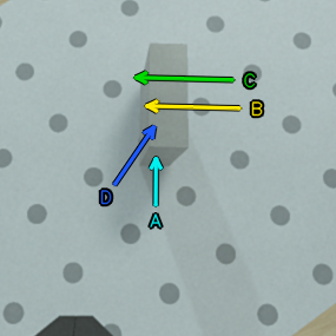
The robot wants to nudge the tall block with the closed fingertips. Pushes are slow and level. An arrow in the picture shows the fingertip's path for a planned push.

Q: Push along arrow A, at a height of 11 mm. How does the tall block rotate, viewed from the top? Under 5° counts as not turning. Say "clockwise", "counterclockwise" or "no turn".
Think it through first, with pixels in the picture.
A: The push goes from (155, 205) to (156, 158).
In the picture, it goes mostly up.
The center of mass is at (160, 111). Projected to the push's height, it's at (156, 121).
The push's line passes through the center of mass.
Pushing up, through the center of mass, slides it with almost no turn.
Answer: no turn
